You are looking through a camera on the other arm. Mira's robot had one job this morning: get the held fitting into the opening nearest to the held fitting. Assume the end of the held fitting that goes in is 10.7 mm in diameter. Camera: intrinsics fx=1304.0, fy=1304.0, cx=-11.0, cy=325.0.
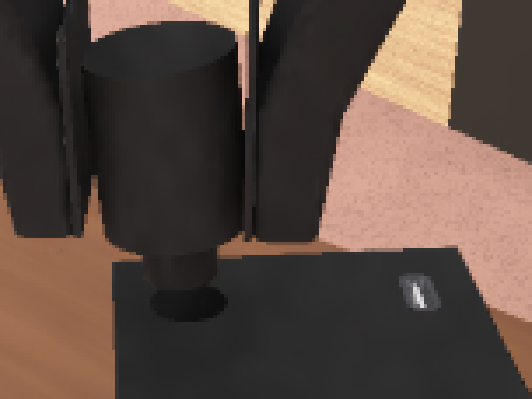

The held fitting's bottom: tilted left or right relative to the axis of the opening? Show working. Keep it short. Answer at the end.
Bottom at [182, 272]
30 mm back along its center line: [159, 73]
If it were straight, that would be at [180, 73]
The difference has a component of 21.2 px left
At about 7.79 px/mm, that's 21.2 / 7.79 = 2.7 mm
Its upper end leans asin(2.7 / 30) = 5° that way, so its bottom points right
Answer: Right
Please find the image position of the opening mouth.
[188, 302]
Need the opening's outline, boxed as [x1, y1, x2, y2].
[150, 282, 226, 322]
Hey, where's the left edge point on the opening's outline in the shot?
[150, 302]
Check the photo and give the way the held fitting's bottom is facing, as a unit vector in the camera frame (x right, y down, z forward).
[0.17, 0.84, 0.51]
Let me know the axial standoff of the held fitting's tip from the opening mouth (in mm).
6.3 mm
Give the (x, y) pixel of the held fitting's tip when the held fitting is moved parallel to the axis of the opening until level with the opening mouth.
[182, 310]
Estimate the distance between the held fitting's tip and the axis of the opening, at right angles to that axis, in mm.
2.5 mm
